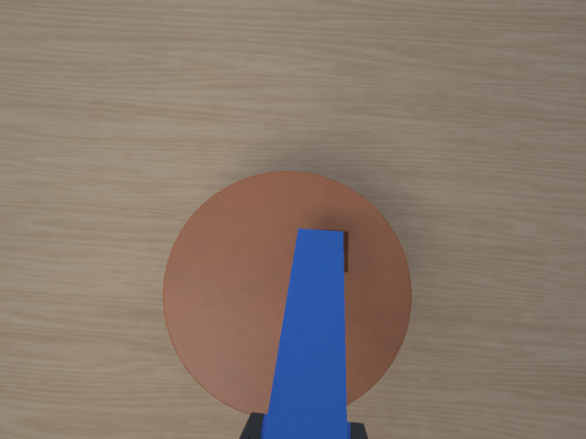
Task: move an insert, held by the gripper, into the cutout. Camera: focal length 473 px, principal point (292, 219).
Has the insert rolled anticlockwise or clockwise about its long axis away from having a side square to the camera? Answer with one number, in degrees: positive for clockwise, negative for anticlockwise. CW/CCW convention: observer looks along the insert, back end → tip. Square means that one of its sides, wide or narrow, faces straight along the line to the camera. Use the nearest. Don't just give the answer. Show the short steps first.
Across its tip, its midline runs from (297, 247) to (341, 251)
Square to the camera, that would run from (297, 247) to (341, 251)
So it's rolled about 0°
Answer: 0
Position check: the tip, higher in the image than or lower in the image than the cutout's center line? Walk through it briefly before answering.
Tip at (319, 249), cutout at (327, 251)
Gap along the axis ≈ 20.7 mm
Pushed straight in, it lands at (316, 247)
Its miss has a component of 4.3 px toward the top of the picture
Scale that way ≈ 2.43 px/mm
Offset = 4.3 / 2.43 = 1.8 mm
Answer: higher
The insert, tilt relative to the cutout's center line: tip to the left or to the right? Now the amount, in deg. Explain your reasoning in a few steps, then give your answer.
Tip at (319, 249)
50 mm back along its center line: (312, 340)
If it were straight, that would be at (328, 256)
The difference has a component of 14.7 px to the left
At about 3.74 px/mm, that's 14.7 / 3.74 = 3.9 mm
Its back end leans asin(3.9 / 50) = 4° that way, so its tip points to the right
Answer: right, 4°
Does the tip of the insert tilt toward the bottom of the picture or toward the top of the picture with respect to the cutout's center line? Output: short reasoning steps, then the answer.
Tip at (319, 249)
50 mm back along its center line: (312, 340)
If it were straight, that would be at (328, 256)
The difference has a component of 87.2 px toward the bottom of the picture
At about 3.75 px/mm, that's 87.2 / 3.75 = 23.3 mm
Its back end leans asin(23.3 / 50) = 28° that way, so its tip points toward the top of the picture
Answer: up
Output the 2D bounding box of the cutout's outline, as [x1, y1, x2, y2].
[307, 231, 348, 272]
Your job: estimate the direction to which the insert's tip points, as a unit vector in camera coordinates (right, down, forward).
[0.09, -0.44, 0.89]
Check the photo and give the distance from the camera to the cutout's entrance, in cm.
19.5 cm
